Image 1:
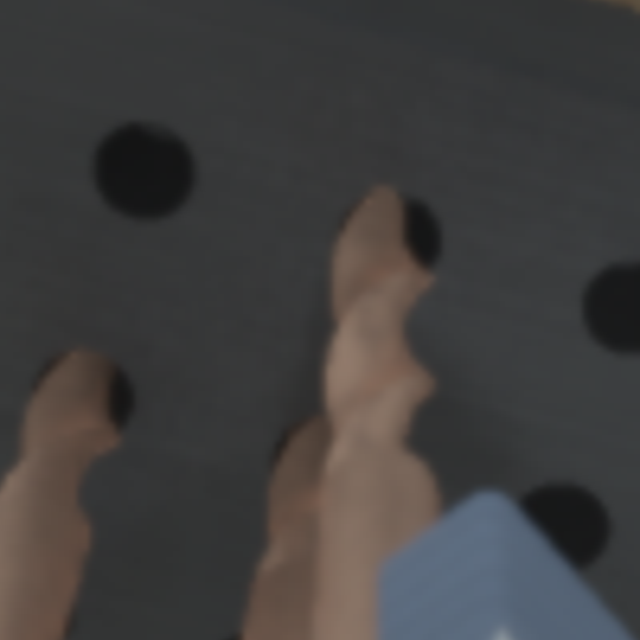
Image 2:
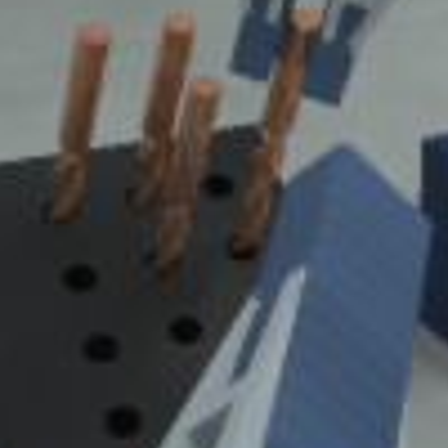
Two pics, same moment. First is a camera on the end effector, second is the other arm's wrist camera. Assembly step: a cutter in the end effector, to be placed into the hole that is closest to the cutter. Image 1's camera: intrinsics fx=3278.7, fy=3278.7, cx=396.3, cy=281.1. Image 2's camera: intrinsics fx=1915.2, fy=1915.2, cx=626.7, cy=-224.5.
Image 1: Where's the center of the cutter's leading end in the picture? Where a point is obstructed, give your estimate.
(381, 231)

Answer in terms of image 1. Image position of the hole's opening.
(389, 239)

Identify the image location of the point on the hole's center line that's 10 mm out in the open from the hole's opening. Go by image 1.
(382, 304)

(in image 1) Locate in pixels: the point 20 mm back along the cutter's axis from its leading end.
(380, 380)

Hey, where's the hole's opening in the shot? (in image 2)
(241, 248)

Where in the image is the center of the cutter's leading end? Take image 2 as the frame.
(243, 244)

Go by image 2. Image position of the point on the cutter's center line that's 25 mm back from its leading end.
(268, 155)

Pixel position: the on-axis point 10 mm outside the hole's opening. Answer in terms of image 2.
(252, 211)

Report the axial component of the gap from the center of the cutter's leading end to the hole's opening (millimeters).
0.3

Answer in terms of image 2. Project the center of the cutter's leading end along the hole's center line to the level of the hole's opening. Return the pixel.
(243, 245)

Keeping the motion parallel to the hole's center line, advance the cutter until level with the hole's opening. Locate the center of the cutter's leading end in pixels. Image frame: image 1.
(382, 230)

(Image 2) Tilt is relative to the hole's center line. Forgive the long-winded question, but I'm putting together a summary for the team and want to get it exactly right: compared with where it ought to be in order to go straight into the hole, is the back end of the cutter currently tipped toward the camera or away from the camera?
Toward

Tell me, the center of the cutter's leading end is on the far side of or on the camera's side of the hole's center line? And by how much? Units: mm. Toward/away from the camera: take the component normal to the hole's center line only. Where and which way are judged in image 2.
0.7 mm to the far side

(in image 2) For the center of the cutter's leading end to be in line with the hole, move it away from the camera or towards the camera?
Towards
